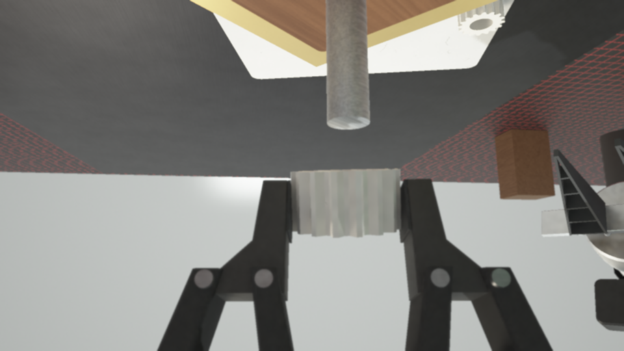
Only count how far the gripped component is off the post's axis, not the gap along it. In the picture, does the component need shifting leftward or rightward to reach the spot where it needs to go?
It needs shifting rightward.

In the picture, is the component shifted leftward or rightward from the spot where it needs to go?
It's shifted leftward.

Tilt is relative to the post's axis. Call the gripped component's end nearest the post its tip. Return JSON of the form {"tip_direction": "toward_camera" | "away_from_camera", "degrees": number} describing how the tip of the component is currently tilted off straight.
{"tip_direction": "toward_camera", "degrees": 13}

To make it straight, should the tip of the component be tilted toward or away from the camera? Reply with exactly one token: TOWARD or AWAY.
AWAY
